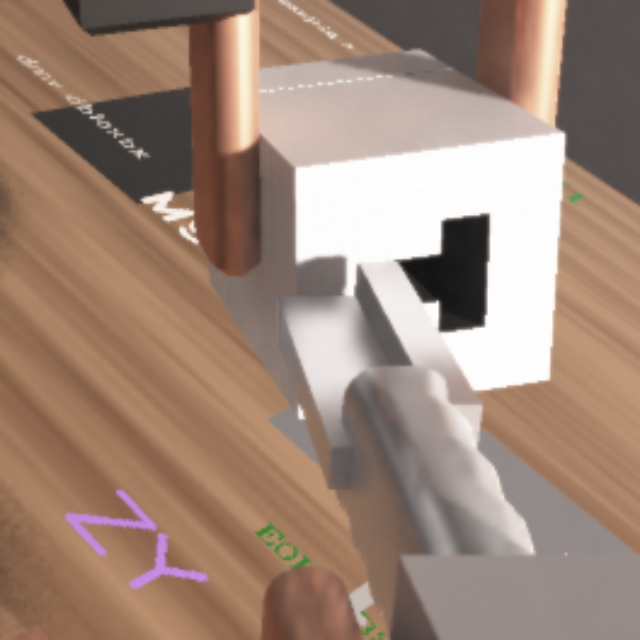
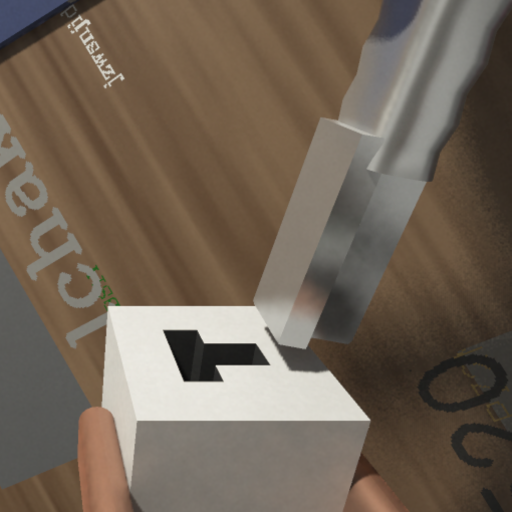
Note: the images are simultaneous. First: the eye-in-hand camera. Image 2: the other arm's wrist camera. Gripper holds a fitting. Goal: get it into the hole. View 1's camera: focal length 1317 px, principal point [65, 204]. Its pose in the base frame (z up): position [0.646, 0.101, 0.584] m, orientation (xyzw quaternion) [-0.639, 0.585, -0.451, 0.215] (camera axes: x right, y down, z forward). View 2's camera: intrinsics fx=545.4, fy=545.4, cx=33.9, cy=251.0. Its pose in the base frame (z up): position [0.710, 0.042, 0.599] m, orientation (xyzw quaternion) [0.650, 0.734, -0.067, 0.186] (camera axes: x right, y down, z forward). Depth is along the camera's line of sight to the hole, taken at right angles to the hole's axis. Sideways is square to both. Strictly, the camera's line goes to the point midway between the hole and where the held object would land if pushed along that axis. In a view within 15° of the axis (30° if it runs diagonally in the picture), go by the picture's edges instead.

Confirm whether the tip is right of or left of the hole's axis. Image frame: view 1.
Left
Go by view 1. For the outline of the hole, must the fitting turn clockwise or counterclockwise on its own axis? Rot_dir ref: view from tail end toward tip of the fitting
Counterclockwise
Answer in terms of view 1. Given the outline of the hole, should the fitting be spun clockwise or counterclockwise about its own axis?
Counterclockwise
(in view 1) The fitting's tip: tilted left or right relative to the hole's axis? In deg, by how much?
Right, 7.0 deg
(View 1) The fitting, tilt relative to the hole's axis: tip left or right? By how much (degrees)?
Right, 7.0 deg
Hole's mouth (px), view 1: [428, 279]
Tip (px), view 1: [333, 313]
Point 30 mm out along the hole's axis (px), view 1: [627, 469]
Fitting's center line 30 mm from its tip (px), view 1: [430, 531]
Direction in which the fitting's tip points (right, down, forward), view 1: [-0.01, -0.36, 0.93]
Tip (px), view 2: [303, 330]
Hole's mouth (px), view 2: [217, 354]
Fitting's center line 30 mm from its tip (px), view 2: [417, 59]
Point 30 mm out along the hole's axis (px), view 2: [259, 90]
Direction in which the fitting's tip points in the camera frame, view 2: [-0.16, 0.90, 0.40]
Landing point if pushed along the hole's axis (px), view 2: [298, 353]
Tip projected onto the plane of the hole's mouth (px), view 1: [319, 296]
